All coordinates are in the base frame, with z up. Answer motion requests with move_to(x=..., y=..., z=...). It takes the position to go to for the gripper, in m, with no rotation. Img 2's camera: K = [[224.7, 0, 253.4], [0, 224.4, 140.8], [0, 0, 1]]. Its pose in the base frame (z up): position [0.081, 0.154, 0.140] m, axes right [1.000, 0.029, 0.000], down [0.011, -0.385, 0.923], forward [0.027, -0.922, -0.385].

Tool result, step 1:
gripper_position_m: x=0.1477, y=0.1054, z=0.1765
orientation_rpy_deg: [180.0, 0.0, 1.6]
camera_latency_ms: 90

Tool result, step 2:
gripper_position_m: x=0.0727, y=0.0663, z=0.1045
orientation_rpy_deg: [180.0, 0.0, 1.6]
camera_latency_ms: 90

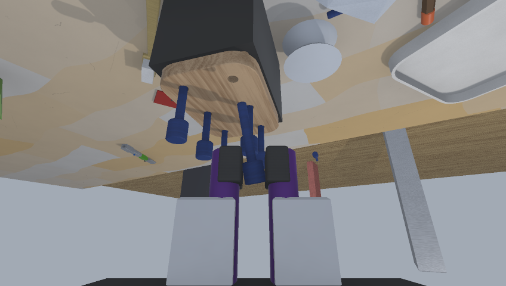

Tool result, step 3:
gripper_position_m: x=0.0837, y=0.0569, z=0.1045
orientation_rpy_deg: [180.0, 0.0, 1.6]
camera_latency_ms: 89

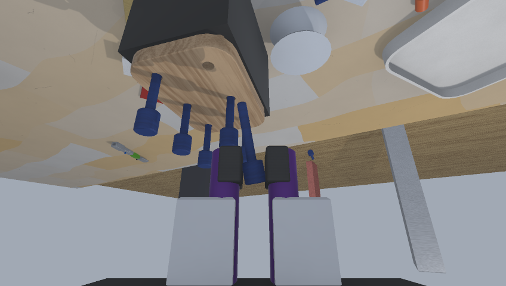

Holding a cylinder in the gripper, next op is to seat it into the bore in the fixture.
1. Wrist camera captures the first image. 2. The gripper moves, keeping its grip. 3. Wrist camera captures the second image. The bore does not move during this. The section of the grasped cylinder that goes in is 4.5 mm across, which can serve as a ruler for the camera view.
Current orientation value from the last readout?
[180.0, 0.0, 1.6]
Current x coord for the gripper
0.0837
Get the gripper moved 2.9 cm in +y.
move_to(x=0.0837, y=0.0859, z=0.1045)
